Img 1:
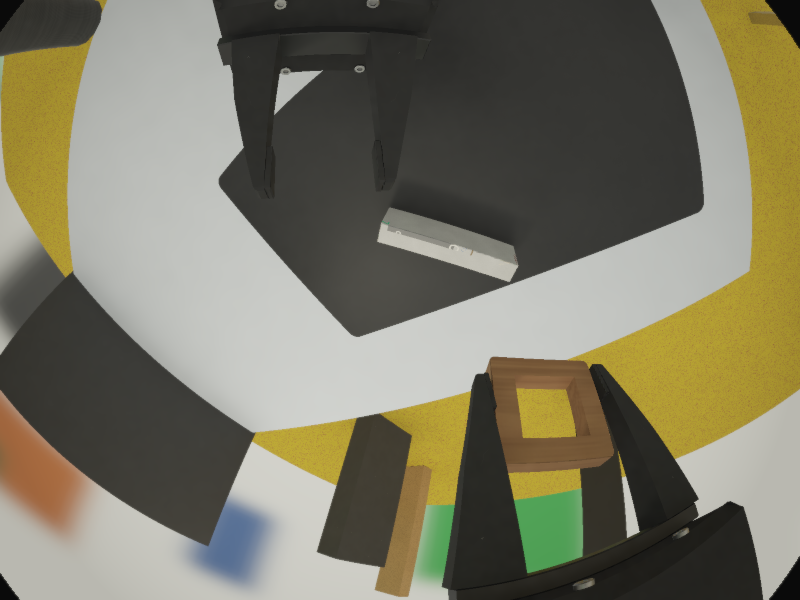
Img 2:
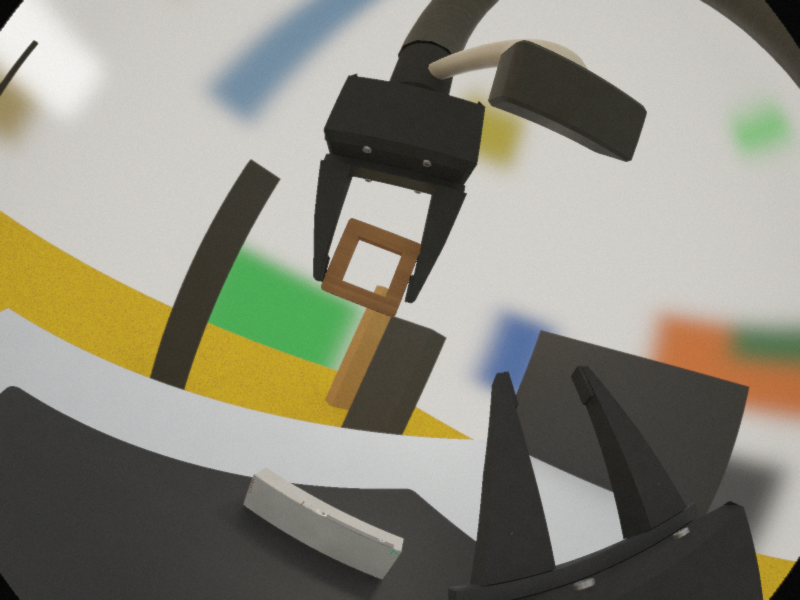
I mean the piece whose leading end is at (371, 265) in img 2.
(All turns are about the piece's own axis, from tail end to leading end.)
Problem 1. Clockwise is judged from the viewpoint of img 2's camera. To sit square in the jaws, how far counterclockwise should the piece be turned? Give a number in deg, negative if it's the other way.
+7.7
